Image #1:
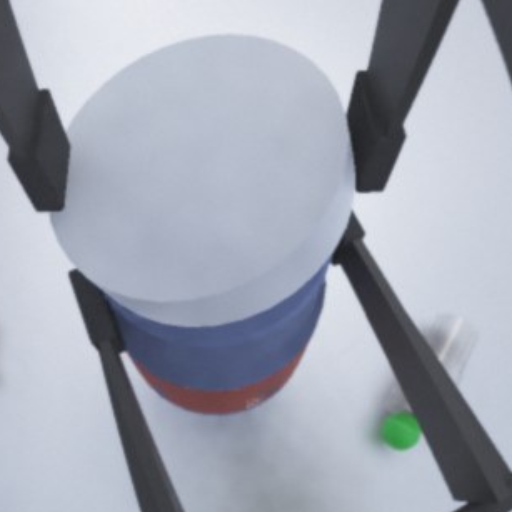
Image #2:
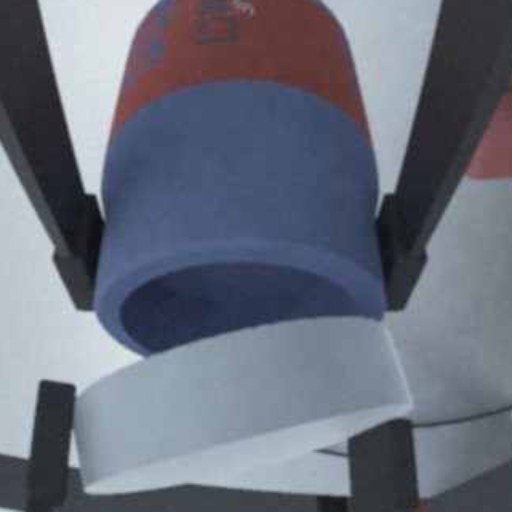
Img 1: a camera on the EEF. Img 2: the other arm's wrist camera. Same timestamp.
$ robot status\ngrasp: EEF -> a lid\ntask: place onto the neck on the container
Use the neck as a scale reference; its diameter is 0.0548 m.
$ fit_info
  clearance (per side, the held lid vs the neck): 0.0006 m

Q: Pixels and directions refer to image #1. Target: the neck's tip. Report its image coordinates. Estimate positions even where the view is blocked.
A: [210, 224]
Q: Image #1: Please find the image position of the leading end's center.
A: [209, 187]
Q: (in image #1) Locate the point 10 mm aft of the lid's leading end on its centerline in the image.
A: [193, 161]
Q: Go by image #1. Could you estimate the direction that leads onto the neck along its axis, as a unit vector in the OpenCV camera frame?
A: [0.02, 0.54, 0.84]
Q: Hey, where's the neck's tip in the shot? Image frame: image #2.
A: [240, 326]
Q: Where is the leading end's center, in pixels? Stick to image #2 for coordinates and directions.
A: [232, 383]
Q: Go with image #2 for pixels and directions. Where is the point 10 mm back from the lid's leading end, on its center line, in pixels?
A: [245, 435]
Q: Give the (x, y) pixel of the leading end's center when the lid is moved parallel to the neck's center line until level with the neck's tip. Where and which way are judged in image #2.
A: [232, 332]
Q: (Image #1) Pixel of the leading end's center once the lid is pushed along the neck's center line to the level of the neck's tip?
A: [210, 211]
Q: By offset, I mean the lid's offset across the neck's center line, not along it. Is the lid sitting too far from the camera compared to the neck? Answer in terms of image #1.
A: Yes
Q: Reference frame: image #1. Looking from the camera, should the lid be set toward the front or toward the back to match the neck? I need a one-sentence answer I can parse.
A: It should be set toward the front.
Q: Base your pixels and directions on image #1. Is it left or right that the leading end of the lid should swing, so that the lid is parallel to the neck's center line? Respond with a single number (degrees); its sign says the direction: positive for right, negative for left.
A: -16
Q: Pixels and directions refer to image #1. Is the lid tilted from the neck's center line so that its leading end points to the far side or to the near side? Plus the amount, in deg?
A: 1° to the near side
